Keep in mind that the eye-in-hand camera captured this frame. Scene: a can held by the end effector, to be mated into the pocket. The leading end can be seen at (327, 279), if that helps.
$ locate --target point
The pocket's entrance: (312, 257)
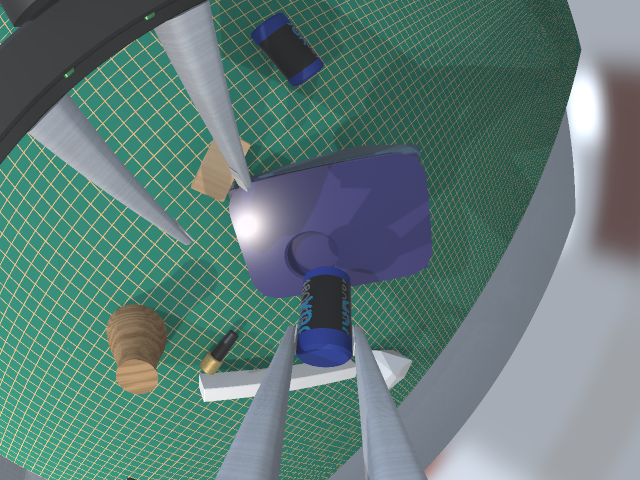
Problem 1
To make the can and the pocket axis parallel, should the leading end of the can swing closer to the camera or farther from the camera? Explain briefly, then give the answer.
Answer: If it were straight, the can would be seen about 30° from end-on
It's seen about 52° from end-on
Its tail end leans 52 - 30 = 22° farther from the camera, so its leading end points closer to the camera
So: farther
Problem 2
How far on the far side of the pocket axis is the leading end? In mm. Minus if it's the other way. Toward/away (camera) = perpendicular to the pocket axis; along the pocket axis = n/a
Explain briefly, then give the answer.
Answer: Leading end at (327, 279), pocket at (312, 257)
Gap along the axis ≈ 29.6 mm
Pushed straight in, it lands at (327, 259)
Its miss has a component of 1.2 px farther from the camera
Scale that way ≈ 1.21 px/mm
Offset = 1.2 / 1.21 = 1.0 mm
So: 1.0
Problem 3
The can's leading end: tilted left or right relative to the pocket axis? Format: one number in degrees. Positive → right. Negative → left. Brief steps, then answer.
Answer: Leading end at (327, 279)
50 mm back along its center line: (324, 349)
If it were straight, that would be at (326, 328)
The difference has a component of 0.4 px left
At about 1.88 px/mm, that's 0.4 / 1.88 = 0.2 mm
Its tail end leans asin(0.2 / 50) = 0° that way
So: 0
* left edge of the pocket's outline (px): (287, 255)
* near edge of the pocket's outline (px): (313, 233)
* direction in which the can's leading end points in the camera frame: [0.04, -0.71, 0.70]
